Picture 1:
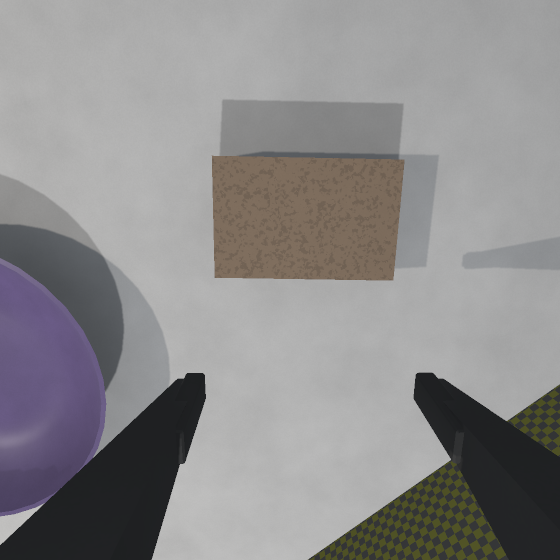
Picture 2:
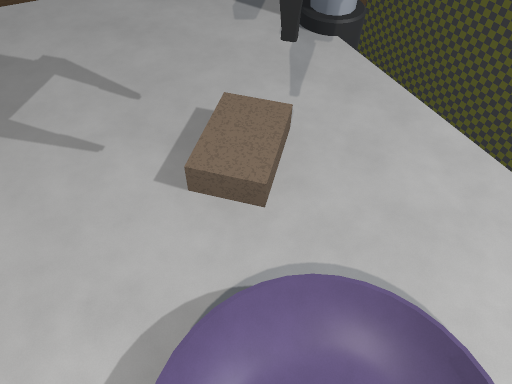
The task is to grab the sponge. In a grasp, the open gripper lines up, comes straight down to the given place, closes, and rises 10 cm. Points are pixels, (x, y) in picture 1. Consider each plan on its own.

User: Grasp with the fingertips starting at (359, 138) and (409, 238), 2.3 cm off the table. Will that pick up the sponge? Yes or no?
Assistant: No

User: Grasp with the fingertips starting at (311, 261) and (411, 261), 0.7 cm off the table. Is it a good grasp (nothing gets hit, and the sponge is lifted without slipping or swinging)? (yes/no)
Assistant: no
